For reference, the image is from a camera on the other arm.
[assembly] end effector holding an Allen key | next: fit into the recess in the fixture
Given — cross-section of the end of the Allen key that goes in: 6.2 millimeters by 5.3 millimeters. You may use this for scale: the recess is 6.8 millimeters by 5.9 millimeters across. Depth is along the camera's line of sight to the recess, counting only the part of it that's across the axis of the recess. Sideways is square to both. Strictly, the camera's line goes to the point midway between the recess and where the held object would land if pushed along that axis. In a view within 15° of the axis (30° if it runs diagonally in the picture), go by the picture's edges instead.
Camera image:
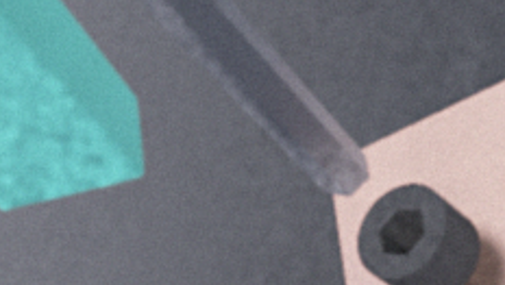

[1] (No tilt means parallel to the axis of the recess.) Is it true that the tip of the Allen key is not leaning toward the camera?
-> Yes

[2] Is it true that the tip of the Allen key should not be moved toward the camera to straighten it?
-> No

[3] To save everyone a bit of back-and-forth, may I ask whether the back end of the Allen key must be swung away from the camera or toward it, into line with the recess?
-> Away

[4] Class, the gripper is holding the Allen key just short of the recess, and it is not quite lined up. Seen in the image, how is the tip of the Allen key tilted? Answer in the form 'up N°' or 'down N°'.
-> down 7°

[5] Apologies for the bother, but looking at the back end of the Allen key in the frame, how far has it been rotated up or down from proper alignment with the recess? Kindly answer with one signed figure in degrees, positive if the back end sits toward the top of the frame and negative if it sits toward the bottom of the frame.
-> +7°

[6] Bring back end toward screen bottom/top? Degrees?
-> Toward screen bottom, 7°

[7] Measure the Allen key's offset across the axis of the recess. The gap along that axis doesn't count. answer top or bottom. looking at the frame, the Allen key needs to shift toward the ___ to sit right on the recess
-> bottom

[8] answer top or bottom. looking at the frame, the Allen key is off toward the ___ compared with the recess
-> top

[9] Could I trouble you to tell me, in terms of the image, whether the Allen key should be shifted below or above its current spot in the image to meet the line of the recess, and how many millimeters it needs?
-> Below, 1.2 mm
